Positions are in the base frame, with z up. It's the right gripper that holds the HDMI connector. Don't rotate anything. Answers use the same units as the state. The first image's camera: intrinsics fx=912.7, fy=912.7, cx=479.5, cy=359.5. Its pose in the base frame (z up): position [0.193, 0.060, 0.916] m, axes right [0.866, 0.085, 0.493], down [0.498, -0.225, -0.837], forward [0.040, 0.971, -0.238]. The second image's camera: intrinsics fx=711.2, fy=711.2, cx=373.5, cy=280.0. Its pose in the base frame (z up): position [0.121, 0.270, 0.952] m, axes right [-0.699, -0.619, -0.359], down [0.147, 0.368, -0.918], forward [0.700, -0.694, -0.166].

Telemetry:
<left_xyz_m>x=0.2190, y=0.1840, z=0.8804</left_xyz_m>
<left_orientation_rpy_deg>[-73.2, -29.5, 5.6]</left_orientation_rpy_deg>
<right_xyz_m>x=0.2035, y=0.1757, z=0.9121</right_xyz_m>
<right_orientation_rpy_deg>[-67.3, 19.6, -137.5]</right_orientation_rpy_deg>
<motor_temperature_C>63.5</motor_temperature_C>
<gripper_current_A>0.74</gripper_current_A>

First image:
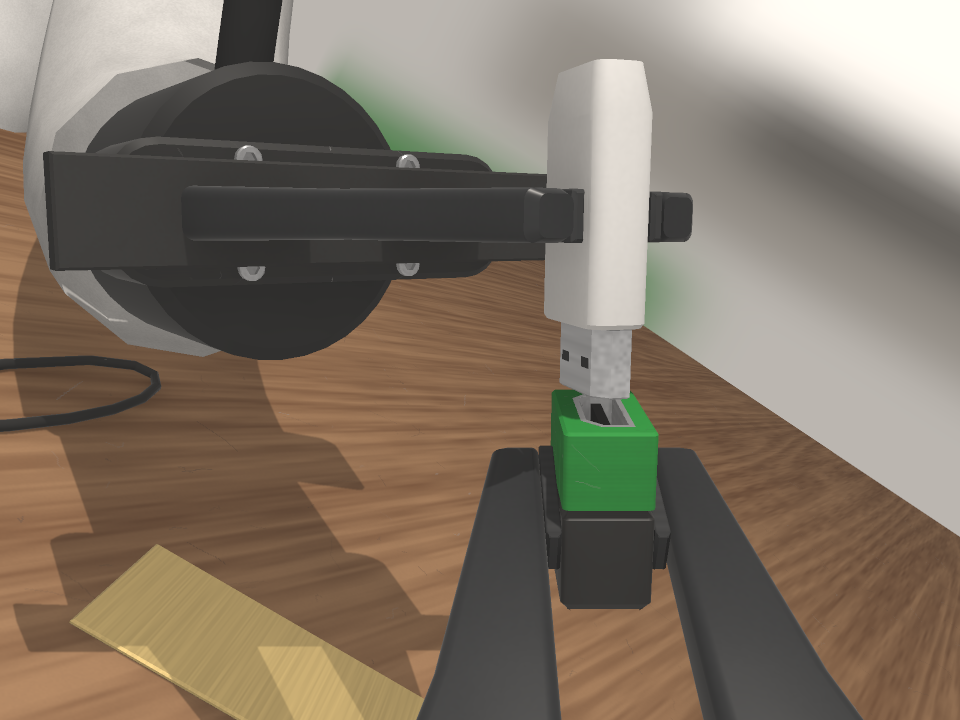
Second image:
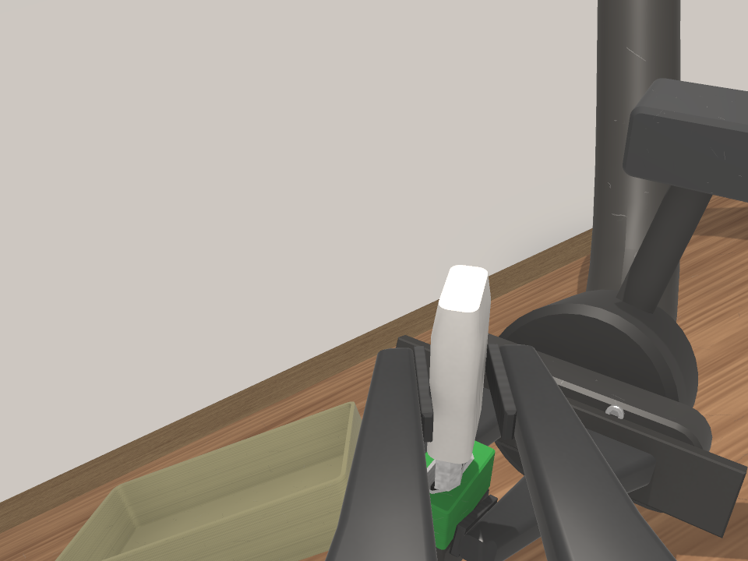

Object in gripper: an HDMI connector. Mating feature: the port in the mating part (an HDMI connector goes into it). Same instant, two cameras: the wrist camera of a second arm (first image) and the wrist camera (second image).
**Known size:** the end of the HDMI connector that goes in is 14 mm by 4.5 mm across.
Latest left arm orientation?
[-73.2, -29.5, 5.6]
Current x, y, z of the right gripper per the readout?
x=0.2035, y=0.1757, z=0.9121
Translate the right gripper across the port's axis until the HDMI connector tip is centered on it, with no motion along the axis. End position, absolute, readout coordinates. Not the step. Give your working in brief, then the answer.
Now at x=0.2035, y=0.1757, z=0.9121
Move by x=0.0013, y=-0.0009, z=0.0007
x: 0.2035 + 0.0013 = 0.2048
y: 0.1757 - 0.0009 = 0.1748
z: 0.9121 + 0.0007 = 0.9128
=> x=0.2048, y=0.1748, z=0.9128
